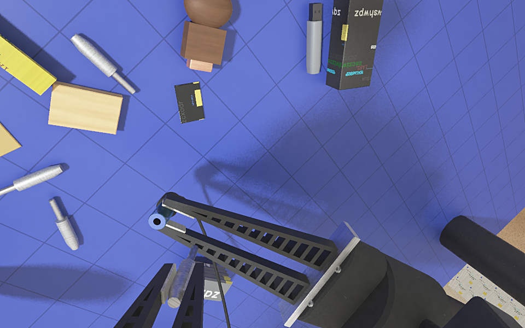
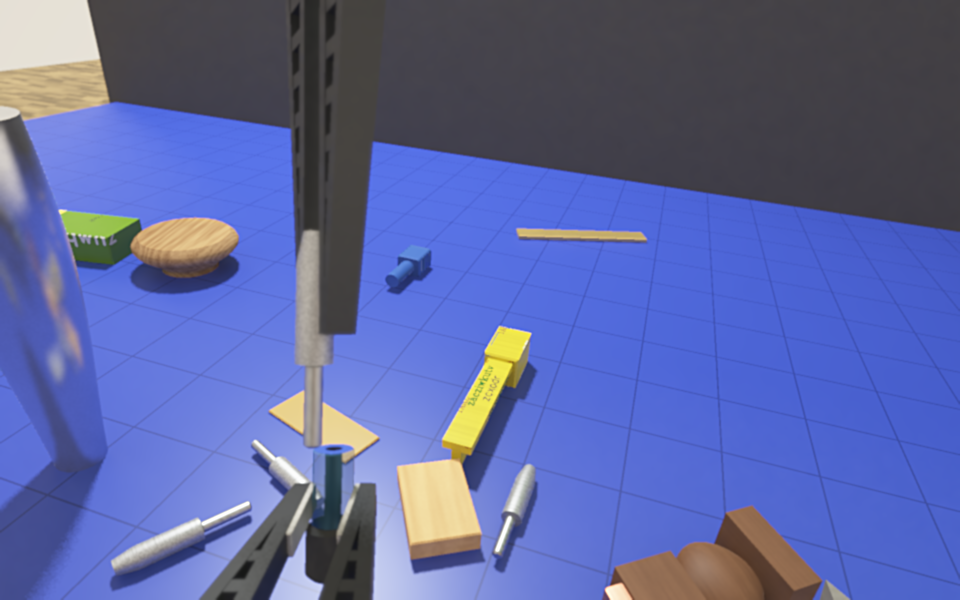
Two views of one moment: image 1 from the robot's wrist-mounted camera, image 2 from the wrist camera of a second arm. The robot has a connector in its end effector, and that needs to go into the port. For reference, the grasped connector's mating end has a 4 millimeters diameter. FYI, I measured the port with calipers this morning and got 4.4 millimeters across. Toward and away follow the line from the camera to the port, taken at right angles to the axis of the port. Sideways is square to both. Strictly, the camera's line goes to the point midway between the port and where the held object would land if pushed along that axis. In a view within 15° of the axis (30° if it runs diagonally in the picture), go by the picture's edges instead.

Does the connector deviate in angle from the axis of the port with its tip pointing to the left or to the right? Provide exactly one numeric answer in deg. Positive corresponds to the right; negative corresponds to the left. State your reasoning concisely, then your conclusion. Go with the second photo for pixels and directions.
Tip at (312, 446)
30 mm back along its center line: (315, 307)
If it were straight, that would be at (315, 307)
The difference has a component of 0.0 px to the left
At about 4.83 px/mm, that's 0.0 / 4.83 = 0.0 mm
Its tail end leans asin(0.0 / 30) = 0° that way
Answer: 0

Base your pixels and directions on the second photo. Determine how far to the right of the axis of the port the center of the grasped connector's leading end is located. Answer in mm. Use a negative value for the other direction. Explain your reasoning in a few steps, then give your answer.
Tip at (312, 446), port at (334, 448)
Gap along the axis ≈ 7.3 mm
Pushed straight in, it lands at (311, 480)
Its miss has a component of 21.4 px to the left
Scale that way ≈ 4.36 px/mm
Offset = 21.4 / 4.36 = 4.9 mm
Answer: -4.9

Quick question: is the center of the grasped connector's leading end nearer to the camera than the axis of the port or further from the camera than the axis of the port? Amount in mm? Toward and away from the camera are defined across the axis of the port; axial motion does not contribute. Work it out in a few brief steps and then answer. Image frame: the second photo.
The second photo: tip at (312, 446), port at (334, 448)
The first photo: tip at (195, 247), port at (157, 221)
Let g be the gap along the axis, d the offset away from the second photo's camera, and s the offset to the right in the second photo
s ≈ -4.9 mm
In the second photo it looks 0.6 mm out along the axis: 0.97 g + 0.25 d = 0.6
In the first photo it looks 25.5 mm across the axis (right is positive): -0.95 d - 0.32 s = 25.5
Solving: g = 7.1 mm, d = -25.2 mm
Answer: 25.2 mm nearer

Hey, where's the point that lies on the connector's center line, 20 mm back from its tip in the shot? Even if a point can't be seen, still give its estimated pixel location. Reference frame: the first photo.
(187, 267)

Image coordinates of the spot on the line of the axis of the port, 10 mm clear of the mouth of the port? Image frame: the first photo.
(151, 229)

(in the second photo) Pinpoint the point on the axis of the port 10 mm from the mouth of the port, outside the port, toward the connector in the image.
(334, 410)

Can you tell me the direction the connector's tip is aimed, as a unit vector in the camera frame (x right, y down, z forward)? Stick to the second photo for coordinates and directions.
[-0.02, 1.00, 0.02]

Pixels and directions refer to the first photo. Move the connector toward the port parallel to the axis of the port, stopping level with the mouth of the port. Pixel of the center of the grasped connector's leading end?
(197, 241)
